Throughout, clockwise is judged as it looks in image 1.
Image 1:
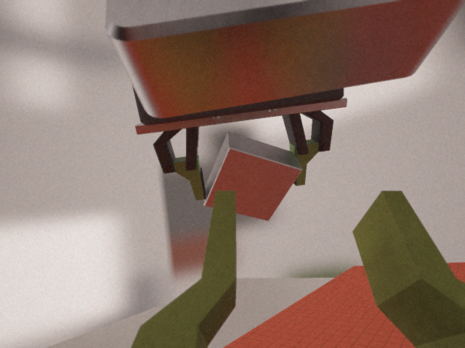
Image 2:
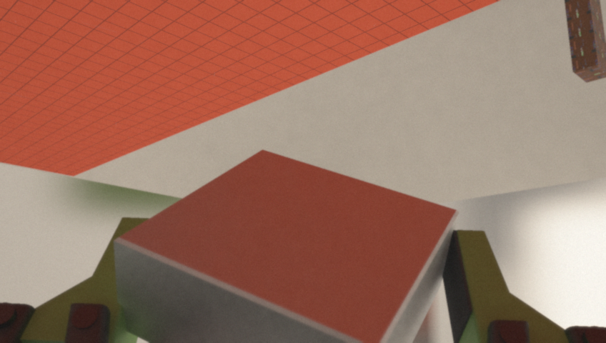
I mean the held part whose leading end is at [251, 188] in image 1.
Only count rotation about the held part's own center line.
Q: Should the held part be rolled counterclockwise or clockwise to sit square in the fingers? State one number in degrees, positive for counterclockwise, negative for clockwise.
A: +26
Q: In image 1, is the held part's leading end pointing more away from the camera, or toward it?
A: toward
